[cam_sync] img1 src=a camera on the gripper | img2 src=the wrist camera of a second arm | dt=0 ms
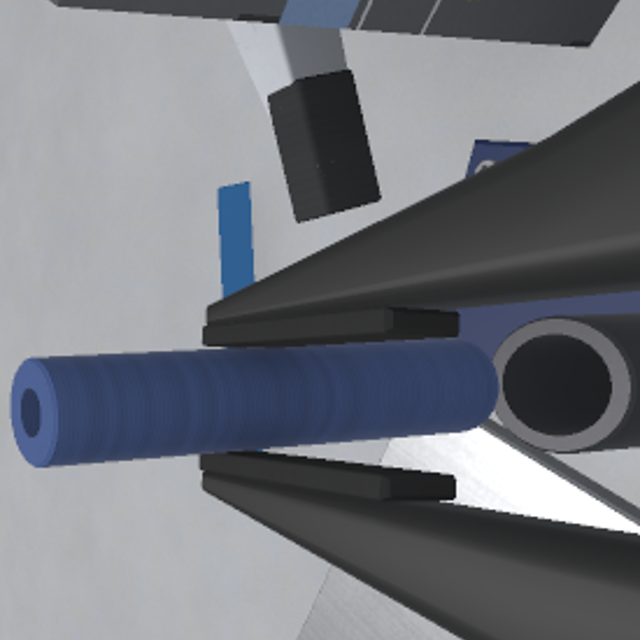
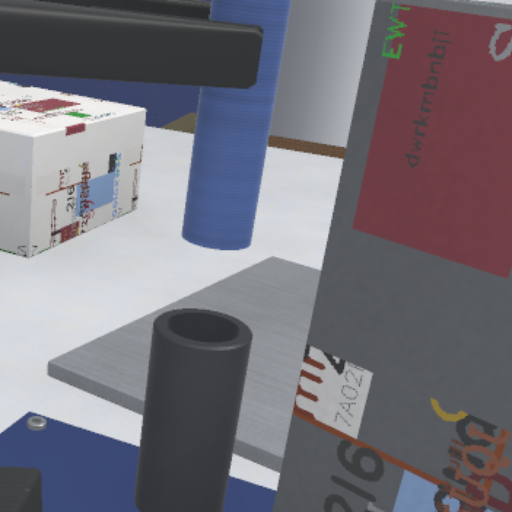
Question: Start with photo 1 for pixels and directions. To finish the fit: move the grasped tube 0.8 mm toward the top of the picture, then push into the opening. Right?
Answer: No. That move goes the wrong way. Shift the grasped tube 0.8 mm toward the bottom of the picture. Then slide it straight in.
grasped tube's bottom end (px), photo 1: (451, 385)
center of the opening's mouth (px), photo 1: (553, 385)
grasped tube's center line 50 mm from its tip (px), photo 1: (86, 409)
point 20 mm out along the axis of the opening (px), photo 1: (431, 393)
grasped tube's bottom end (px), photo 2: (216, 238)
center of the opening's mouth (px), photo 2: (203, 326)
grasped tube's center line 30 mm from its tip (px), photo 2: (244, 50)
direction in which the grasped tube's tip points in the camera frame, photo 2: [-0.11, 0.88, 0.46]
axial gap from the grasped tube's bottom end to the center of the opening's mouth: 16.6 mm
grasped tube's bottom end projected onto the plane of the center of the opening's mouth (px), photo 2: (203, 328)
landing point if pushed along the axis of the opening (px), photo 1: (552, 378)

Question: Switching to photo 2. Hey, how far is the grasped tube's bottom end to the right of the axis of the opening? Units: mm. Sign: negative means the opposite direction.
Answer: 0.1

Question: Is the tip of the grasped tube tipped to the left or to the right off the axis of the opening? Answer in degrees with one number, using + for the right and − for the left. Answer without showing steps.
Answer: -0.4
